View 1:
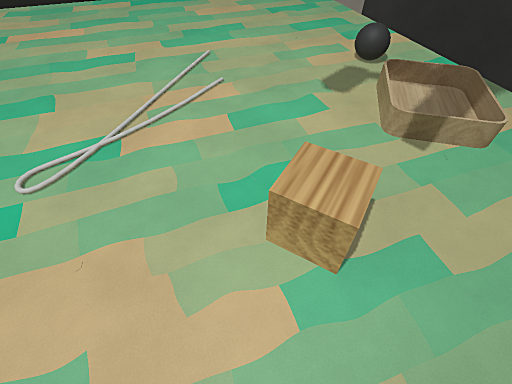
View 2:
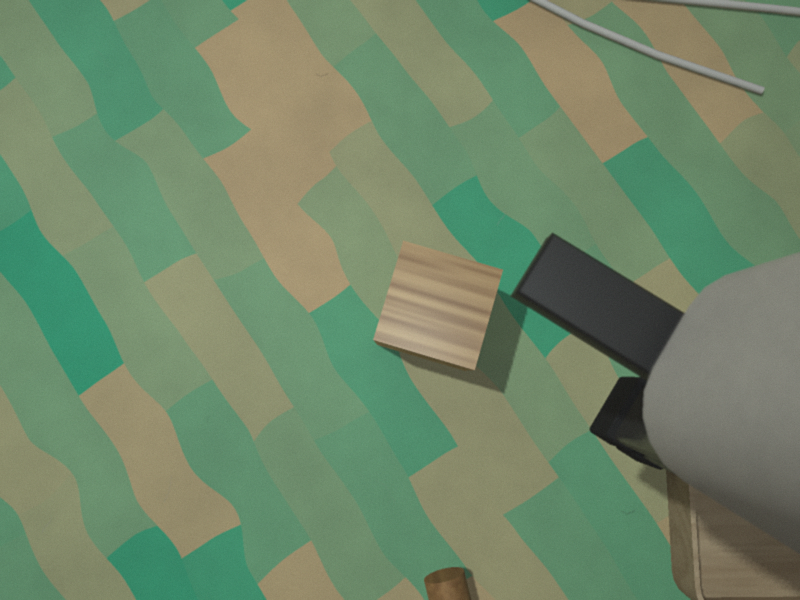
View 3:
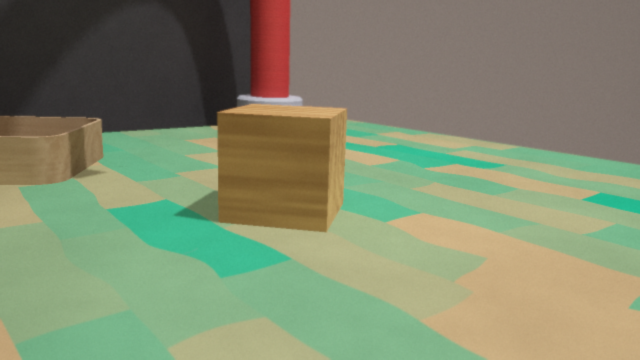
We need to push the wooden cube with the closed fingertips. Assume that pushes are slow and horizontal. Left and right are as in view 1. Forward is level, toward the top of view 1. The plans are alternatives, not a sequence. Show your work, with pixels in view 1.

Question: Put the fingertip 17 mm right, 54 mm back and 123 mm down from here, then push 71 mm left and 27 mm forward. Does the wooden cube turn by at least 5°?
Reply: Center of mass: [320, 206]
Path: [438, 231] to [320, 198]
Looking along the push, its line passes 17 mm right of the center of mass.
Pushing on the right turns it counterclockwise.
Answer: Yes.

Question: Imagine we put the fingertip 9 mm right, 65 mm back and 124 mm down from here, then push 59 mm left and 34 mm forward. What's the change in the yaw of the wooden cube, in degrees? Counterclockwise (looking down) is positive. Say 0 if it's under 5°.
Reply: Center of mass: [320, 206]
Path: [433, 248] to [327, 204]
Looking along the push, its line passes 16 mm right of the center of mass.
Pushing on the right turns it counterclockwise.
Answer: 33

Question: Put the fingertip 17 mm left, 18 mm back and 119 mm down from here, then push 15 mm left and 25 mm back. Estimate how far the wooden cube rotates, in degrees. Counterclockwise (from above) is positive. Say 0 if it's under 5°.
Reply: Center of mass: [320, 206]
Path: [371, 185] to [359, 214]
Looking along the push, its line passes 23 mm left of the center of mass.
Pushing on the left turns it clockwise.
Answer: -24

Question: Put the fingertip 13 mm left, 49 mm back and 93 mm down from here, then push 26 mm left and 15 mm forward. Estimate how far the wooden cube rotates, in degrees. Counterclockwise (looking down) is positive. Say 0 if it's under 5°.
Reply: Center of mass: [320, 206]
Path: [409, 194] to [356, 175]
Looking along the push, its line passes 18 mm right of the center of mass.
Pushing on the right turns it counterclockwise.
Answer: 24
